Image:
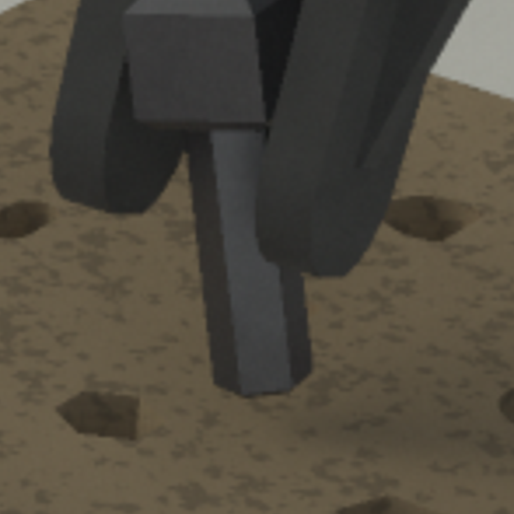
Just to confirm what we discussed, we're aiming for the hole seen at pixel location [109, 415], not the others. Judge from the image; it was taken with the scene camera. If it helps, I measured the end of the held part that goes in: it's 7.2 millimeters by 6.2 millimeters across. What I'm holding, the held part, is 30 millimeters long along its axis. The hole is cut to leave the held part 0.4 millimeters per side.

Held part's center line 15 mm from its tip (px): (241, 183)
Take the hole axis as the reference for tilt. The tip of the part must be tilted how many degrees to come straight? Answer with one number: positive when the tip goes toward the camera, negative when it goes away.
-6°
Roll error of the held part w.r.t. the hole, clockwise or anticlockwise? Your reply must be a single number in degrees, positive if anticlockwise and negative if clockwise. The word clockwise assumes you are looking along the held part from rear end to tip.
+5
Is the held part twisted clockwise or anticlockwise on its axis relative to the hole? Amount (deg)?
5° anticlockwise
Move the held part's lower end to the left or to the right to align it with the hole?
Left
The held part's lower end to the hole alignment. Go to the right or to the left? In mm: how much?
10.6 mm left
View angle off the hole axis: 64°
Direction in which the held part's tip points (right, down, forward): [0.14, 0.94, 0.32]
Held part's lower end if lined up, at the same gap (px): (114, 374)
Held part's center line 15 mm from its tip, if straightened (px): (290, 191)
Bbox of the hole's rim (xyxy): [56, 391, 163, 439]
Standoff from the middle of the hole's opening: 3.3 mm
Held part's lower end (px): (264, 384)
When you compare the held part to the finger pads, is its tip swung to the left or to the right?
Right
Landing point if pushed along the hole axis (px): (258, 425)
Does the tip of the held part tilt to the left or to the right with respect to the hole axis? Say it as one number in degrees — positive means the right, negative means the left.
+13
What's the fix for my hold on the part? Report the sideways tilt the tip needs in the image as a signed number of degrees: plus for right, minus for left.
-13°
